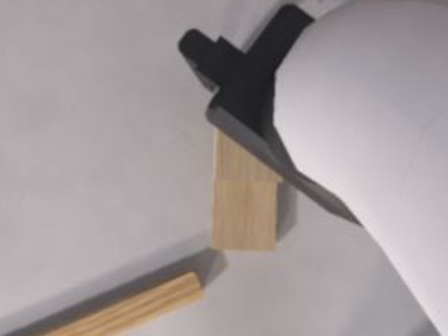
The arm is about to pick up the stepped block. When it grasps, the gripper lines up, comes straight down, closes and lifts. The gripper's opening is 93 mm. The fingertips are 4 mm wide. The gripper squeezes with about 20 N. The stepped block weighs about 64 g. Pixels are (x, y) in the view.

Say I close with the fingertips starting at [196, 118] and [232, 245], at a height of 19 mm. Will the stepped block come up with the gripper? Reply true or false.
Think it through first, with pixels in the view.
Way in: clear.
The fingers overlap it by 21 mm from their tips.
They only catch its edge, so the first finger pushes it aside.
Answer: false
